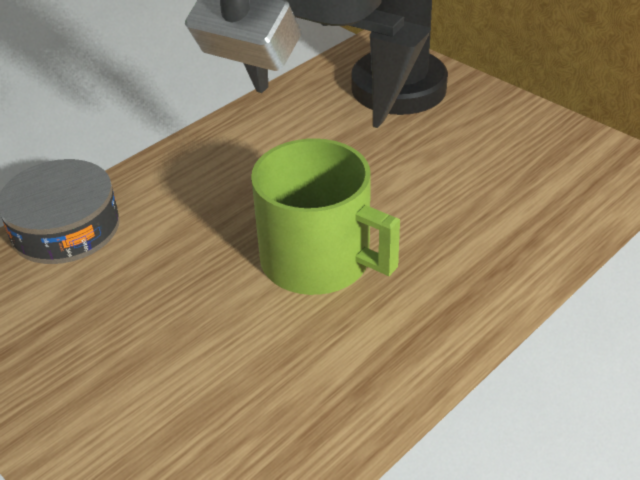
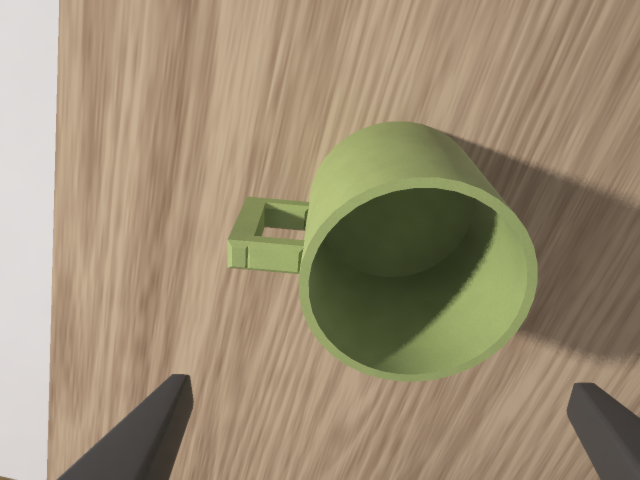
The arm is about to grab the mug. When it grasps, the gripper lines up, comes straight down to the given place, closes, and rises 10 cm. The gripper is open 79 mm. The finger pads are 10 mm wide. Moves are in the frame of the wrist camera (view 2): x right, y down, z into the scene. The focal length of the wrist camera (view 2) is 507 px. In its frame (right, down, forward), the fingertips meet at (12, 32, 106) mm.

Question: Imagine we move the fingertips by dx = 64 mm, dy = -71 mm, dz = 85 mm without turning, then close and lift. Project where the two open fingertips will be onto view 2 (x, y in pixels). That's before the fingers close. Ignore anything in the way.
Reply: (416, 136) and (627, 137)

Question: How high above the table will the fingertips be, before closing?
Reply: 39 mm

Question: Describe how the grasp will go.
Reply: A finger hits the mug on the way in.
